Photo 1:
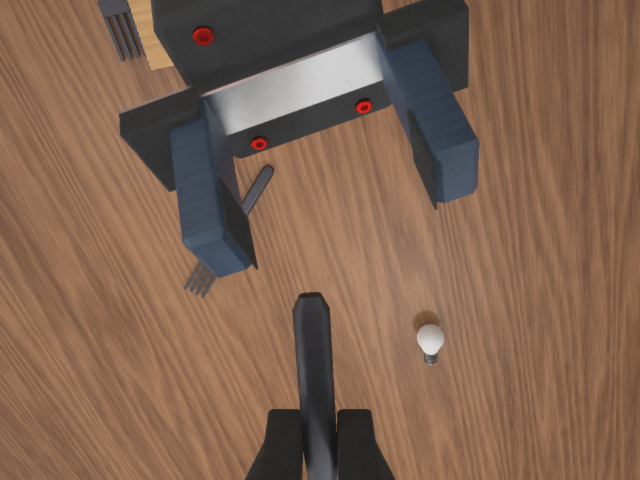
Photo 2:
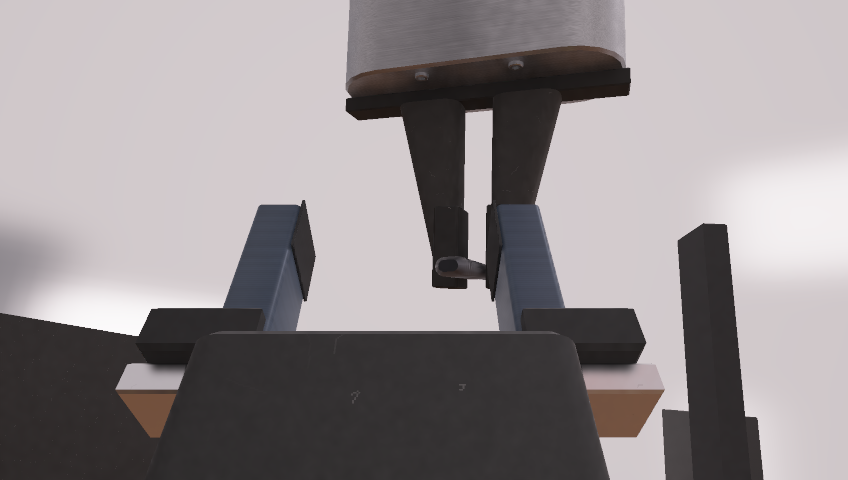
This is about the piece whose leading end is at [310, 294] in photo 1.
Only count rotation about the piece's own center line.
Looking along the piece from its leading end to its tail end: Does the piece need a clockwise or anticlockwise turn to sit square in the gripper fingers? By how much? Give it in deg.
Clockwise, 4°

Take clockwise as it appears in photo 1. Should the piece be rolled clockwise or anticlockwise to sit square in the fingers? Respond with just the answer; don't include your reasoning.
Clockwise

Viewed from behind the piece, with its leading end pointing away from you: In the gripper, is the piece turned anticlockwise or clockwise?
Clockwise
